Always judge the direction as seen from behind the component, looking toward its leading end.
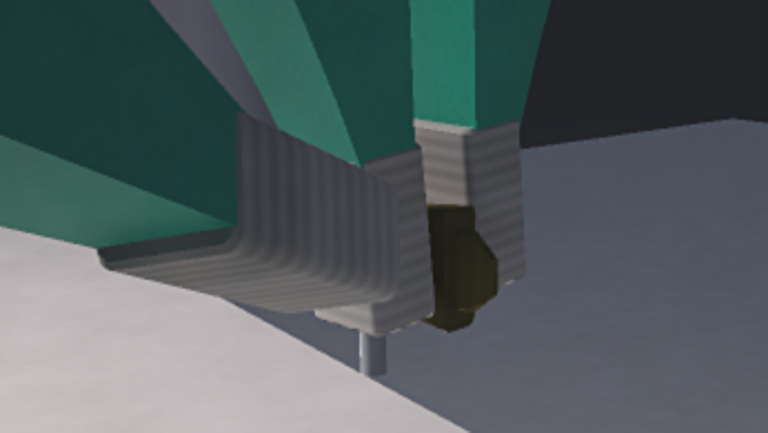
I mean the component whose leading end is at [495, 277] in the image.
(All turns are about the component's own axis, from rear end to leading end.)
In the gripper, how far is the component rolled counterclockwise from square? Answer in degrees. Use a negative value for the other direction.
6

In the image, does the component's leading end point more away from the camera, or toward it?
toward
